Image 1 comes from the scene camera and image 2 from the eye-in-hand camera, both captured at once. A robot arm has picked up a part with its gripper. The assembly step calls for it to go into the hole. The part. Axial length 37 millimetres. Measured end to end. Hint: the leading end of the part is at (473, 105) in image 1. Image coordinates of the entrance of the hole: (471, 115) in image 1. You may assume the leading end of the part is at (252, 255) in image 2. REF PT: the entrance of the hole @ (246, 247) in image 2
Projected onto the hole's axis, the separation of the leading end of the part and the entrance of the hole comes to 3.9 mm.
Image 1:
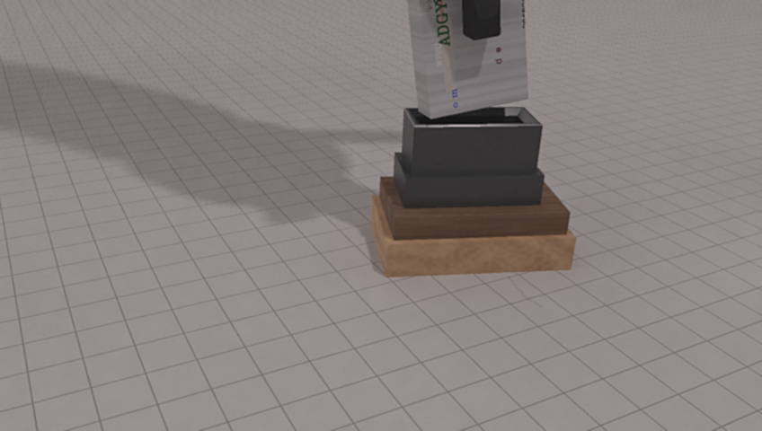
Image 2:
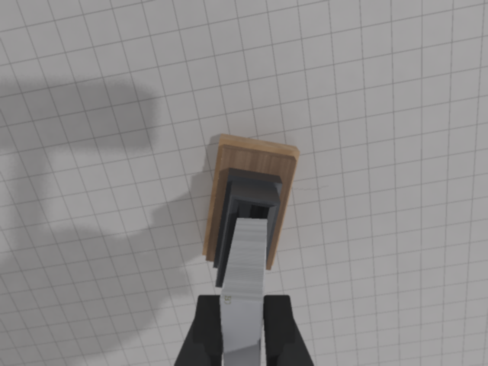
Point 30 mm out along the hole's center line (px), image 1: (481, 17)
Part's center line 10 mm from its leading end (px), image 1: (470, 73)
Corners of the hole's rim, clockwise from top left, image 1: (415, 110), (517, 109), (529, 121), (422, 122)
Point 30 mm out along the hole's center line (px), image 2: (246, 302)
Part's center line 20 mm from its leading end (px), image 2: (246, 297)
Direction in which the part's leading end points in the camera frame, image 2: [0.10, -0.45, 0.89]
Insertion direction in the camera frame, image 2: [0.00, -0.33, 0.94]
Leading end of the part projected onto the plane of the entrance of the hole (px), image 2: (251, 249)
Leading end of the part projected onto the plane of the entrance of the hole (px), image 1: (472, 117)
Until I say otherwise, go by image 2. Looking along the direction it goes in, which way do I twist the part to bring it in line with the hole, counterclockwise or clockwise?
Twist it 10° clockwise.
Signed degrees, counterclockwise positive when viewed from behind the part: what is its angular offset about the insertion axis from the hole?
+10
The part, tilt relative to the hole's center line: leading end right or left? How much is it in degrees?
6° right
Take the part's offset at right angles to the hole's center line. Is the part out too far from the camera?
Yes
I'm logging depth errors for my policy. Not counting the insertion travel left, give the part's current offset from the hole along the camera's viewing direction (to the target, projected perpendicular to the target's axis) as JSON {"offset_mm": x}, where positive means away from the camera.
{"offset_mm": 0.9}
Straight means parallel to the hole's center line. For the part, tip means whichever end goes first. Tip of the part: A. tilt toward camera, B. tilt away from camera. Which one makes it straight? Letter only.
B
